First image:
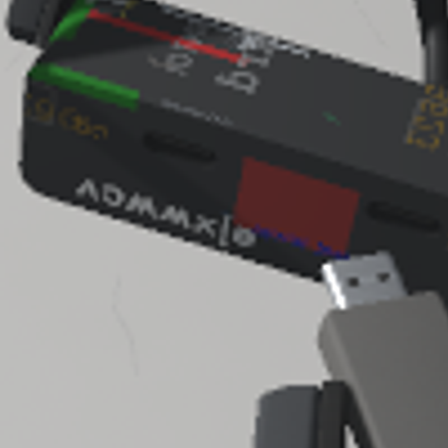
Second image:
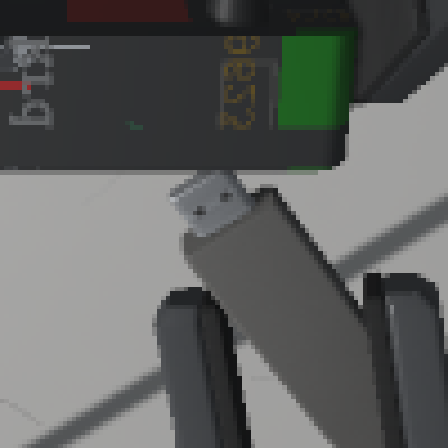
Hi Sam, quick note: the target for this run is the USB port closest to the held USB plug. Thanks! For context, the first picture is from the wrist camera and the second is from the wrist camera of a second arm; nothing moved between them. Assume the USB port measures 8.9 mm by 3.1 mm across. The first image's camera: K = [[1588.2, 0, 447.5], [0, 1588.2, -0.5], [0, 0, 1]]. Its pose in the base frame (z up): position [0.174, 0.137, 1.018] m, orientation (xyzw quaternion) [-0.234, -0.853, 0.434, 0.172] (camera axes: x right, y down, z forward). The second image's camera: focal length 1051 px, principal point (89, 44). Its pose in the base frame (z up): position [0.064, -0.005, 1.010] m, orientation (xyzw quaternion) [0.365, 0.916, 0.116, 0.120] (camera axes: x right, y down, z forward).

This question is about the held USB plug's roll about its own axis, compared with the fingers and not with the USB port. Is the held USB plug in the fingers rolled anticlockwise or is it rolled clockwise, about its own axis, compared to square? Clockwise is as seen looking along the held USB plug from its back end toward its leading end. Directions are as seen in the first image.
clockwise
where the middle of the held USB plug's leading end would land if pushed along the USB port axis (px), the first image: (368, 228)
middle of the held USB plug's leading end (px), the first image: (355, 263)
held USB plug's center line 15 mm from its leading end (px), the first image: (403, 376)
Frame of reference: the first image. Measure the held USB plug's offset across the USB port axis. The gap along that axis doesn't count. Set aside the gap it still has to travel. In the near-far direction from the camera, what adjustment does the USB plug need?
Move it nearer the camera.
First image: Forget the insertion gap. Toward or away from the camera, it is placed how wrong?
Too far away from the camera
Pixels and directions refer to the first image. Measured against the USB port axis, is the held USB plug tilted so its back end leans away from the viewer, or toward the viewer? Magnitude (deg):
away, 1.9°
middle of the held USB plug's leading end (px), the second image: (196, 179)
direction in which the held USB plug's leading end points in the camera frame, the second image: [-0.57, -0.75, -0.33]
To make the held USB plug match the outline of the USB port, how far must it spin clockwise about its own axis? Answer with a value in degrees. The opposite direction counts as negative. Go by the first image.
-1.4
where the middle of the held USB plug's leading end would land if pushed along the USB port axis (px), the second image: (197, 137)
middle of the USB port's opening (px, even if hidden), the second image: (231, 149)
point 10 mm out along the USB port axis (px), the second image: (227, 225)
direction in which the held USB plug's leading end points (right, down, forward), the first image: [-0.37, -0.68, 0.63]
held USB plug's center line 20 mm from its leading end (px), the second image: (281, 291)
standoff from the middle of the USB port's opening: 5.5 mm
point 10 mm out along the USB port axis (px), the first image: (382, 284)
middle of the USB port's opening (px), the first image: (403, 219)
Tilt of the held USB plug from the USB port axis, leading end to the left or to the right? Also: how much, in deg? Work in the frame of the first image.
left, 34.8°
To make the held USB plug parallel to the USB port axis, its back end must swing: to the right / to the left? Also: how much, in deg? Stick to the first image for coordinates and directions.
left, 34.8°
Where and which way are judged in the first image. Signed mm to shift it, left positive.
-3.4 mm
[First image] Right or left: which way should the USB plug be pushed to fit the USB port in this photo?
It should be pushed to the right.
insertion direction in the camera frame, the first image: [0.20, -0.58, 0.79]
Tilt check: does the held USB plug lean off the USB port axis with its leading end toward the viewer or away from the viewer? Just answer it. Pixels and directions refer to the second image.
toward
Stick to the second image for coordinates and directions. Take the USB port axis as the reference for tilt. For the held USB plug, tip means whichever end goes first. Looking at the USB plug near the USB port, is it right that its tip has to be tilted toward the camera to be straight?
No
